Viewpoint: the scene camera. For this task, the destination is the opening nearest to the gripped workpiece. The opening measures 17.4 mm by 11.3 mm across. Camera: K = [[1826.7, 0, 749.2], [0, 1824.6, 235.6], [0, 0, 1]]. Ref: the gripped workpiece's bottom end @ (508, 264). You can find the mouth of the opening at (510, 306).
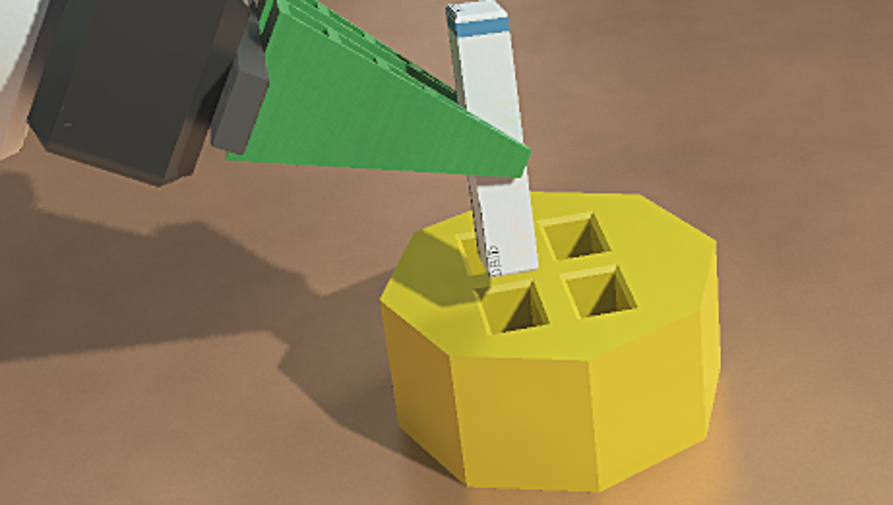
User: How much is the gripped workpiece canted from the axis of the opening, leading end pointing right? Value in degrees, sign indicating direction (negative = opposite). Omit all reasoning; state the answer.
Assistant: 1
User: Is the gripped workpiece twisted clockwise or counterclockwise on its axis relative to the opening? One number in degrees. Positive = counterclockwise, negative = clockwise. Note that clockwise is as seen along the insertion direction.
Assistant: 0
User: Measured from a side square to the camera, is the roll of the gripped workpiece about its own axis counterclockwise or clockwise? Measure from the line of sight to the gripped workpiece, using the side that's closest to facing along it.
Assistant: counterclockwise
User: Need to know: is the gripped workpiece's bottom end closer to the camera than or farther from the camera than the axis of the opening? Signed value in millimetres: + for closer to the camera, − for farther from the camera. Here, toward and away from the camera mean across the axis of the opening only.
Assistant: 1
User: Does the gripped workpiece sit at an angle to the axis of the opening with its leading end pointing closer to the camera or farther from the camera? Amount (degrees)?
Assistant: closer, 13°
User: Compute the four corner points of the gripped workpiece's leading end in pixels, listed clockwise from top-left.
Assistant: (482, 257), (523, 251), (535, 270), (492, 277)
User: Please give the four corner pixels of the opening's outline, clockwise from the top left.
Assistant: (478, 291), (528, 282), (544, 322), (492, 331)
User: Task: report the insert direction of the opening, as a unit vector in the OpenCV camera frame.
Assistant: [0.03, 0.86, 0.51]
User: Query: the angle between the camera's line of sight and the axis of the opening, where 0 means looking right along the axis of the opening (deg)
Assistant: 58°
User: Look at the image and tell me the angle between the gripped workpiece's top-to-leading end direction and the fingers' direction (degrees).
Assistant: 62°
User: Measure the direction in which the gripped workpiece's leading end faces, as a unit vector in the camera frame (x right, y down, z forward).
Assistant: [0.08, 0.95, 0.29]
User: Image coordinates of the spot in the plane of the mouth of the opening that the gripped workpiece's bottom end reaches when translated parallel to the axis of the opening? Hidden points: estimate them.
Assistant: (513, 307)
